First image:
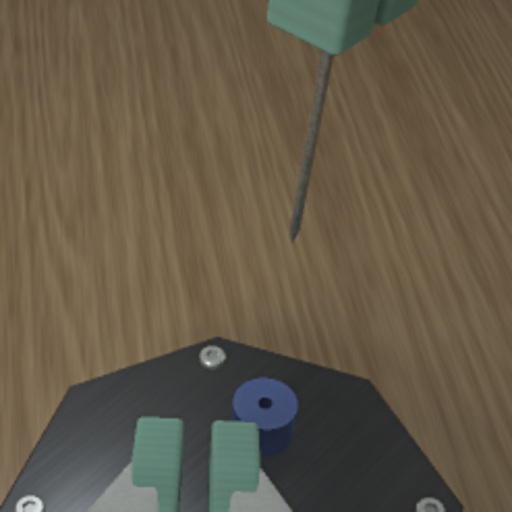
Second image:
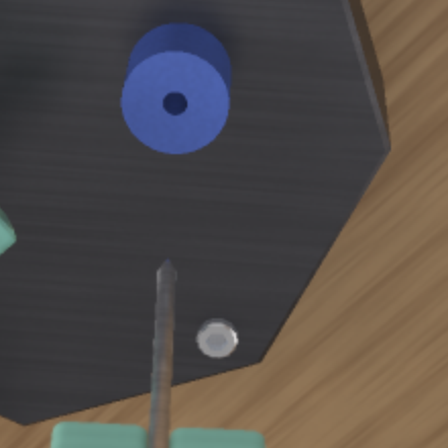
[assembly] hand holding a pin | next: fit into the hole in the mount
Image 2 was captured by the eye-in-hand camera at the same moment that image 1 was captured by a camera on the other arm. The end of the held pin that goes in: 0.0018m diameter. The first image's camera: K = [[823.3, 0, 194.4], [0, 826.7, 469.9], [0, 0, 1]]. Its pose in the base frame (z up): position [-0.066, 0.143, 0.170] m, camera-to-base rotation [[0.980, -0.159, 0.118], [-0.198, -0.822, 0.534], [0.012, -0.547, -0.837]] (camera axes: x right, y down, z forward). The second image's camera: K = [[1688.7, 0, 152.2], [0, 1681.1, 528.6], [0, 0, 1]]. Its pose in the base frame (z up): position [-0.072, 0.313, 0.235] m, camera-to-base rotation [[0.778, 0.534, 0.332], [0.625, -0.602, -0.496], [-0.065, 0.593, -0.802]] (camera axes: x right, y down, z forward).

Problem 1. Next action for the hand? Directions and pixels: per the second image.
Tilt the pin's back end 2 degrees to the left, pivoting on its tip. Move the pin 1.5 mm to the left. Then push it straight in.
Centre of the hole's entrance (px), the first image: (265, 403)
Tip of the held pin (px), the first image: (292, 242)
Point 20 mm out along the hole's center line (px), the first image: (274, 337)
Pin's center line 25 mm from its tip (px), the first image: (318, 101)
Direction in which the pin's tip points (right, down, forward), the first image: [-0.05, 0.56, 0.83]
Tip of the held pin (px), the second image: (167, 259)
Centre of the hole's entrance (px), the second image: (175, 103)
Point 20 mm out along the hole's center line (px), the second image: (165, 171)
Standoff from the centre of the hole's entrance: 41.8 mm
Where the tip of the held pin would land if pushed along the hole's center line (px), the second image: (187, 104)
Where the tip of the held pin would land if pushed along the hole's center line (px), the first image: (269, 398)
